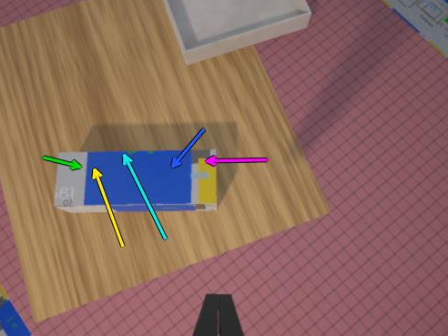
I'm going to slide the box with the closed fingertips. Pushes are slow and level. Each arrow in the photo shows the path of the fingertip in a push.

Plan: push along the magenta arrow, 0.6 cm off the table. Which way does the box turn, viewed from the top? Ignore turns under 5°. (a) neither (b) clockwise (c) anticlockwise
a
